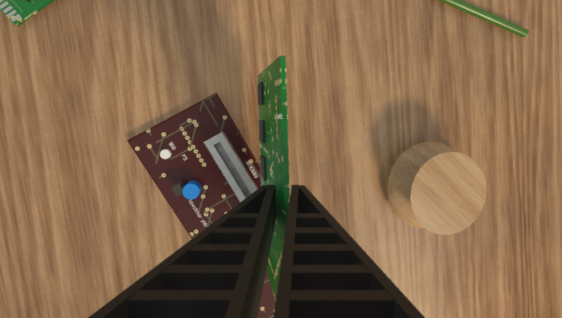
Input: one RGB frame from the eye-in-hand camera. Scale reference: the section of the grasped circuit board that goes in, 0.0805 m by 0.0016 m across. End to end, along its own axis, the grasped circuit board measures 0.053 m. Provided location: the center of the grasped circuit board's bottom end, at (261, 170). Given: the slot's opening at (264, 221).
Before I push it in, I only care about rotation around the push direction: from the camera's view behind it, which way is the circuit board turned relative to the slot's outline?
Clockwise

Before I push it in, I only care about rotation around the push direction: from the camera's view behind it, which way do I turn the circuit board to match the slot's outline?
Counterclockwise

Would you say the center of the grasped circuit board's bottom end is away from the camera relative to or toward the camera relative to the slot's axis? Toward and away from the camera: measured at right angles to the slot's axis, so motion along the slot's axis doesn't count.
toward

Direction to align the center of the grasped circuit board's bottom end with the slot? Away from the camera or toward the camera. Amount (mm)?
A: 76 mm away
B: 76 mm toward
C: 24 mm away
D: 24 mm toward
C

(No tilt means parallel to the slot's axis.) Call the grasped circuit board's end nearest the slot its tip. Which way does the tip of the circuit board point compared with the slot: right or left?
Left

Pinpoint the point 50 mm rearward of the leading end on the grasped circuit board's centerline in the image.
(285, 202)

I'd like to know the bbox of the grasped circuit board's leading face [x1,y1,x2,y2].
[256, 81, 266, 256]

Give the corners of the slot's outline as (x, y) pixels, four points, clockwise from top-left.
(213, 146), (220, 142), (309, 290), (304, 294)

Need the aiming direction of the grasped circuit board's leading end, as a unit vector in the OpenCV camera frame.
[-0.28, -0.08, 0.96]

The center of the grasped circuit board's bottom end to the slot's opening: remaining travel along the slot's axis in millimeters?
3 mm

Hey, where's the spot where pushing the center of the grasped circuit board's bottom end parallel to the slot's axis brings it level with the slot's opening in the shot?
(261, 169)

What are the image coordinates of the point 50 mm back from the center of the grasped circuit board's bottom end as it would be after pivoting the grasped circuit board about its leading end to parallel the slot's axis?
(268, 204)
